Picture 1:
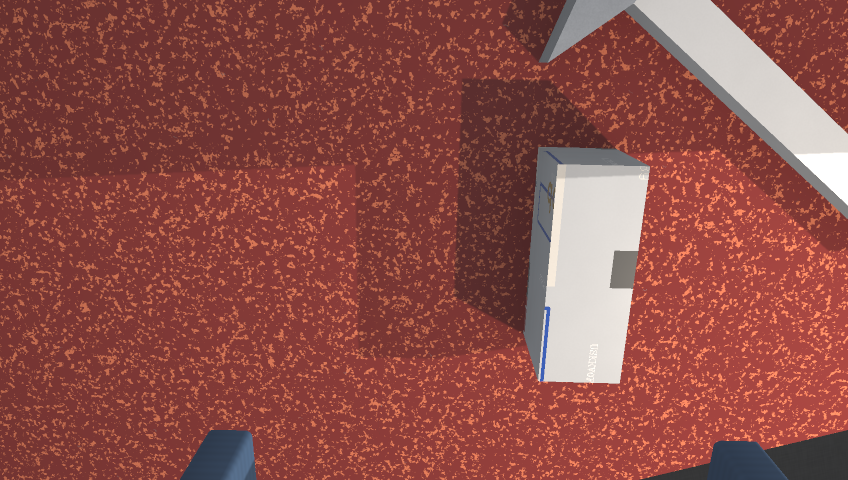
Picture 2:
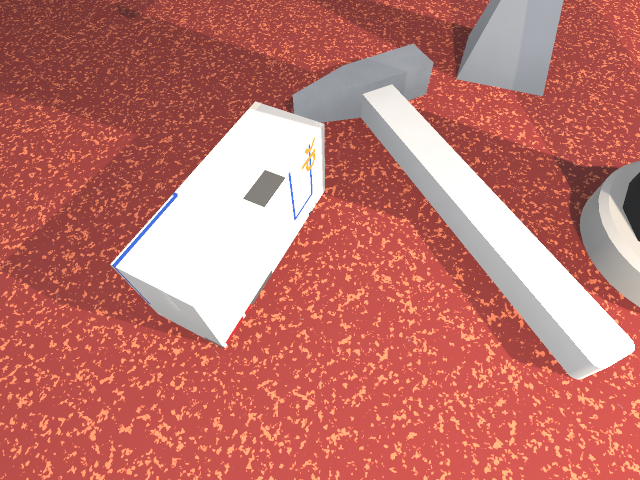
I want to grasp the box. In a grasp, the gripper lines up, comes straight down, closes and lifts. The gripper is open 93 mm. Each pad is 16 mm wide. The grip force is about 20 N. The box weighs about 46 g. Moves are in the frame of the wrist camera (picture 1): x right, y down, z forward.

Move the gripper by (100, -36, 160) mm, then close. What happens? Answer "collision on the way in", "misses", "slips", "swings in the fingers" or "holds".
collision on the way in

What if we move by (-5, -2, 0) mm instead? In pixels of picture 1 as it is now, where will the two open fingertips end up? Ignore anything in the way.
(231, 458) and (680, 468)

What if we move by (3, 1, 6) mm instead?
(278, 459) and (704, 468)

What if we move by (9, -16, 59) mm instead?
(339, 342) and (639, 347)
